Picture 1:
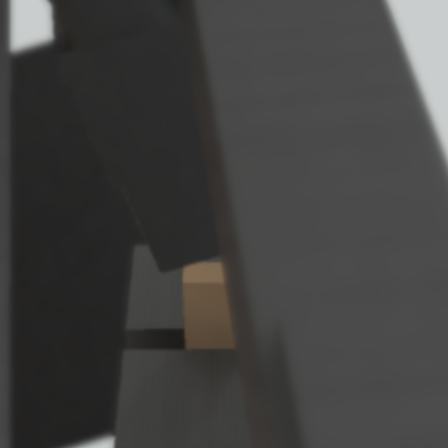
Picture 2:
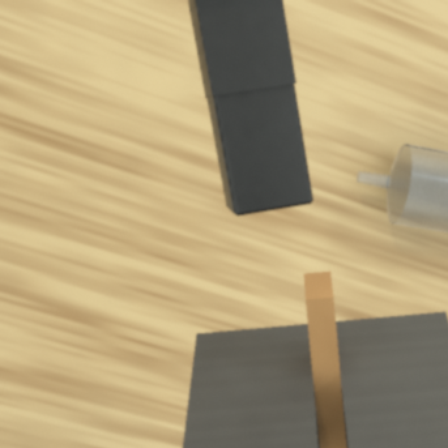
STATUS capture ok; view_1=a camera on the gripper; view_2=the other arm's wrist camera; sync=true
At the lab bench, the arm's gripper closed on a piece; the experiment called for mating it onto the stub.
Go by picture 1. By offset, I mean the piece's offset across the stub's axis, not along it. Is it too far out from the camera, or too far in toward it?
Too far in toward the camera, 4.1 mm.
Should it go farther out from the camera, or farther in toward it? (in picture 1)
Farther out from the camera, 4.1 mm.
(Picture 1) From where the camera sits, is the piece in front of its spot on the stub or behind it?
in front
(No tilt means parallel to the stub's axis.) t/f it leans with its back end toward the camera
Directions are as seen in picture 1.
true
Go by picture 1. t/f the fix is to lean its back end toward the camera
false
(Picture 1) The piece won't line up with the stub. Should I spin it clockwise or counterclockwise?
Spin it 8° clockwise.
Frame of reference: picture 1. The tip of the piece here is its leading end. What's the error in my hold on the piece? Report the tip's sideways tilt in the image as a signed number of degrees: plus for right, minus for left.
15°
